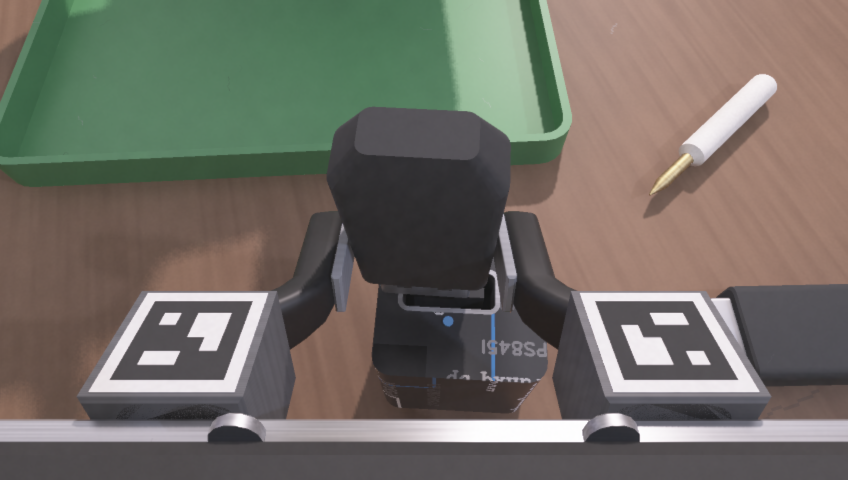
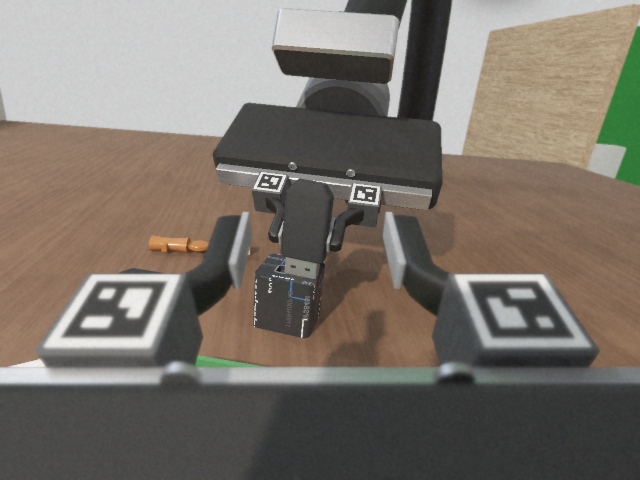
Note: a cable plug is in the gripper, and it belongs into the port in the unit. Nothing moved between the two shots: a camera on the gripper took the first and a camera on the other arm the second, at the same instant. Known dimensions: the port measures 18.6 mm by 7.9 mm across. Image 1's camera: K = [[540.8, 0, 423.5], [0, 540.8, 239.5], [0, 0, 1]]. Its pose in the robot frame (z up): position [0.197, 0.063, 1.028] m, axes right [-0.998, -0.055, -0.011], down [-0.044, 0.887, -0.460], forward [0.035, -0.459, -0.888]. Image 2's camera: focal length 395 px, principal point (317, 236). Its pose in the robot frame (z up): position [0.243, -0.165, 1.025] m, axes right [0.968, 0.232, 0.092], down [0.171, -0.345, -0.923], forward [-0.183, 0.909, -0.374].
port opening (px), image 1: (449, 289)
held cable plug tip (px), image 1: (426, 279)
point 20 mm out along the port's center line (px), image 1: (452, 245)
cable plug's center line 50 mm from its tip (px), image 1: (417, 134)
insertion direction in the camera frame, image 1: [0.01, 0.46, 0.89]
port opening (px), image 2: (293, 271)
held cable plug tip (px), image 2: (301, 273)
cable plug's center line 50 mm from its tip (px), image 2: (311, 182)
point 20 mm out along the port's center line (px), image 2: (296, 237)
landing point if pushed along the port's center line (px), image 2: (301, 274)
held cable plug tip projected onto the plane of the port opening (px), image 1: (426, 279)
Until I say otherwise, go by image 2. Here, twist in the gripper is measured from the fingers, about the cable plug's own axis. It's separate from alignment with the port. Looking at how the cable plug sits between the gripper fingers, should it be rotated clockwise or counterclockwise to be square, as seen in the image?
Counterclockwise
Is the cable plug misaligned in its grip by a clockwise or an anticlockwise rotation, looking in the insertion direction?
Clockwise
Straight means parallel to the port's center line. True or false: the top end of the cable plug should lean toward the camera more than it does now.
True
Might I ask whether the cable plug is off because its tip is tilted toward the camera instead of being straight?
Yes
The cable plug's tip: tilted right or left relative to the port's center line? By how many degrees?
left, 1°
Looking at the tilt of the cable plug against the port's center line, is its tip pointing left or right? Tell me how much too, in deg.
left, 1°
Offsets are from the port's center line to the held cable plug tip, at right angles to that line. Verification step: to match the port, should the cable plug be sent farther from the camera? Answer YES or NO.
YES
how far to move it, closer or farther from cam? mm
farther, 3.0 mm
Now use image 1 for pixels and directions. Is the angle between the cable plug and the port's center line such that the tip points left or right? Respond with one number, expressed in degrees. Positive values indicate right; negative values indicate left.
1
